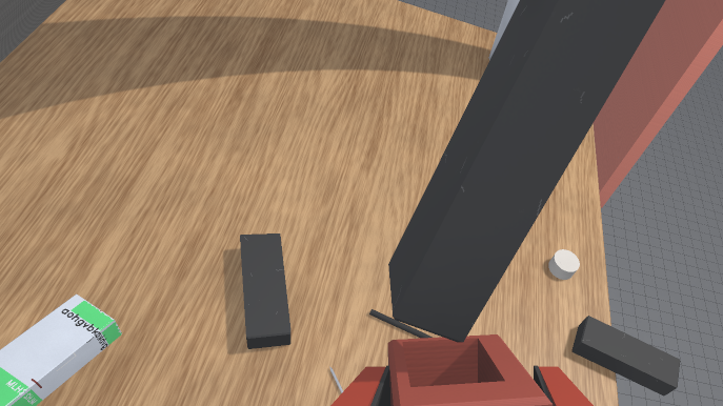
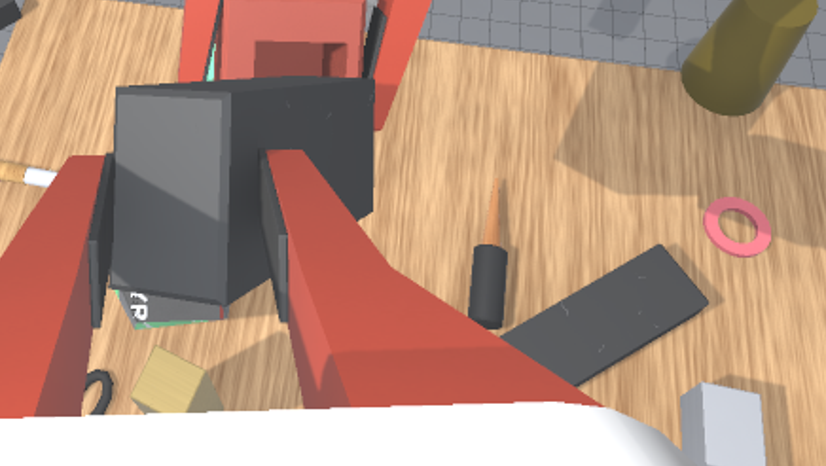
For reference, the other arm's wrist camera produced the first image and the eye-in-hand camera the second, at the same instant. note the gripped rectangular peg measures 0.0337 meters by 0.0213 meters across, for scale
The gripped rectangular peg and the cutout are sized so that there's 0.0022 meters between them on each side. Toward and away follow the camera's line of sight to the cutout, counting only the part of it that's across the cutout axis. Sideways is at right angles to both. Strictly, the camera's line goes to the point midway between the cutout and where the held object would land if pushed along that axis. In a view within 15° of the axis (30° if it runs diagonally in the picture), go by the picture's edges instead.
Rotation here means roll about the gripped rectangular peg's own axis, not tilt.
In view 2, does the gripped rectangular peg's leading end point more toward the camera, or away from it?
away
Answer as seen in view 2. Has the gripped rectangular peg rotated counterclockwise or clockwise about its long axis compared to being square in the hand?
clockwise
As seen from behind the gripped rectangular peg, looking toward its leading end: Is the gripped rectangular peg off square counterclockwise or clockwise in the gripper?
clockwise
